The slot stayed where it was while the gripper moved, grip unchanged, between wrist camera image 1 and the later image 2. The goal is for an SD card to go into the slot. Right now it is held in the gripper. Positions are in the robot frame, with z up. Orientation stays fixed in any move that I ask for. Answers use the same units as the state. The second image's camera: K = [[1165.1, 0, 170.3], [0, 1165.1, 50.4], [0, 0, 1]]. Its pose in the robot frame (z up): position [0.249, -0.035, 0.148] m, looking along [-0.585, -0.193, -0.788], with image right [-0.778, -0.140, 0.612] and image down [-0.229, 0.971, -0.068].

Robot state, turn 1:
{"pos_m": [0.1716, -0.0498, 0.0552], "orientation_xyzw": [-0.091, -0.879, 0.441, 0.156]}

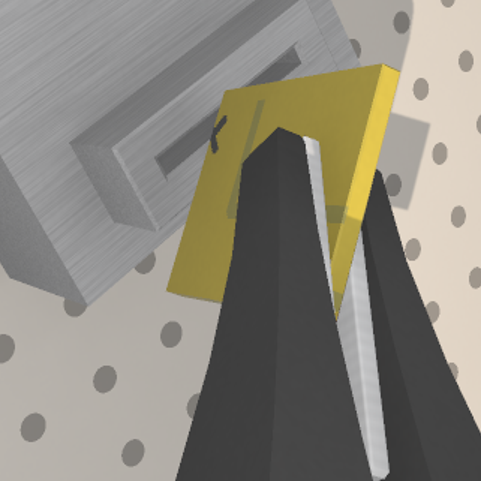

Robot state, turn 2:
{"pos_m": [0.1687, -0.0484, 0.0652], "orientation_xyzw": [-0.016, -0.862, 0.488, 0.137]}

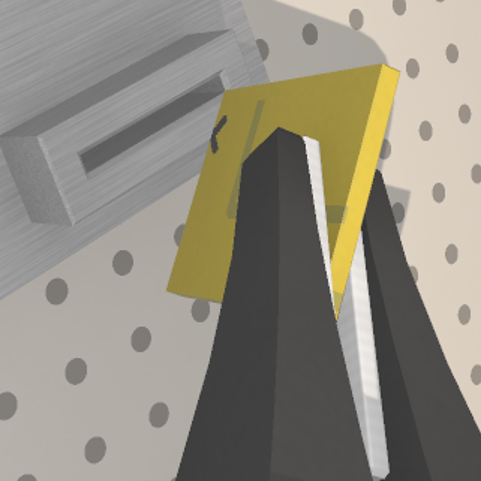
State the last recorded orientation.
[-0.016, -0.862, 0.488, 0.137]

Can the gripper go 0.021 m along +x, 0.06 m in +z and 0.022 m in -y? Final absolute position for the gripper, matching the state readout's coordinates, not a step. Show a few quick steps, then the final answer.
Now at [0.1687, -0.0484, 0.0652]
Move by [0.0210, -0.0220, 0.0600]
x: 0.1687 + 0.0210 = 0.1897
y: -0.0484 - 0.0220 = -0.0704
z: 0.0652 + 0.0600 = 0.1252
Answer: [0.1897, -0.0704, 0.1252]

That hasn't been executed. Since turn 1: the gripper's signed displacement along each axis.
[-0.0029, 0.0014, 0.0100]
